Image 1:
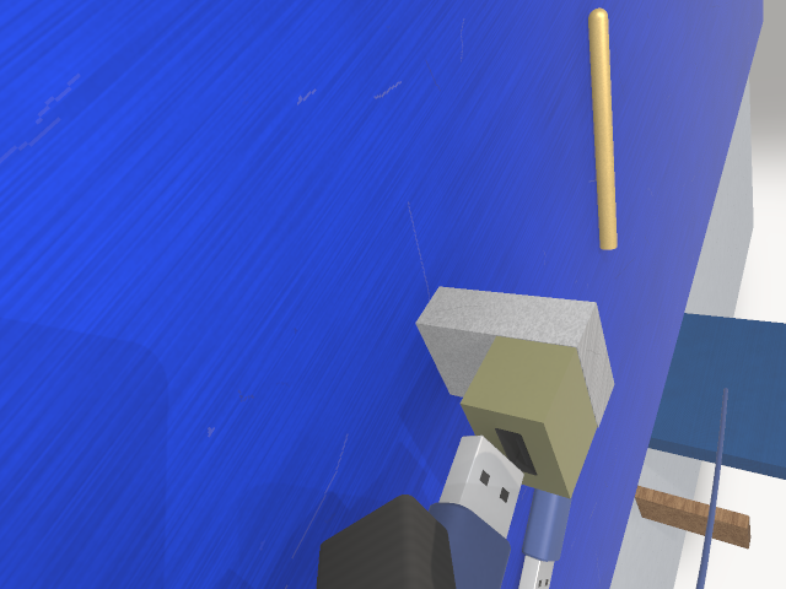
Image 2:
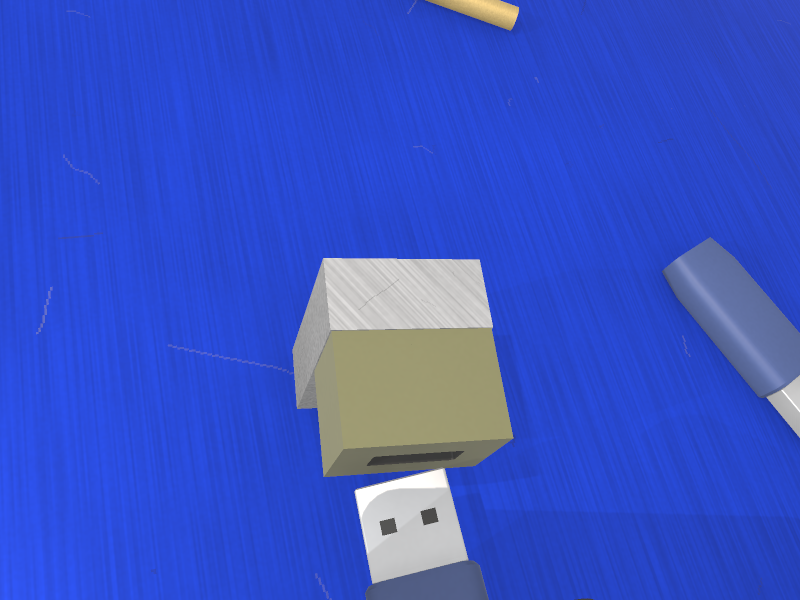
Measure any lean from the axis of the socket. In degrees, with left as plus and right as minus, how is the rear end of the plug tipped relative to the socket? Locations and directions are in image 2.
-5°
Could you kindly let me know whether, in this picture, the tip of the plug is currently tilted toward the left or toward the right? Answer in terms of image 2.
The tip is tilted toward the left.
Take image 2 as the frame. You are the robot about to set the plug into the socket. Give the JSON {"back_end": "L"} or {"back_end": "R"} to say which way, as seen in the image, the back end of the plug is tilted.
{"back_end": "R"}
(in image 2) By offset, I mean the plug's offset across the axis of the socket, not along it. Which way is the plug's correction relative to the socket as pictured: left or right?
Right
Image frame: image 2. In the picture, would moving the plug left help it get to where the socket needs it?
No
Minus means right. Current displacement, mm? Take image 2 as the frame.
2.3 mm
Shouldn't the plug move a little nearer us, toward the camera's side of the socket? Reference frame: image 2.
Yes
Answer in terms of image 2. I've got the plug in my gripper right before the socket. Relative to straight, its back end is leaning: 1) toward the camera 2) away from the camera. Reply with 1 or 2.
1
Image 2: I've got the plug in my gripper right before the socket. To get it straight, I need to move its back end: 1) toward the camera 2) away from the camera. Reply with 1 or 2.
2
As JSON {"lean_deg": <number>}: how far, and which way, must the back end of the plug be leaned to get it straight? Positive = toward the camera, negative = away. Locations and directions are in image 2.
{"lean_deg": -5}
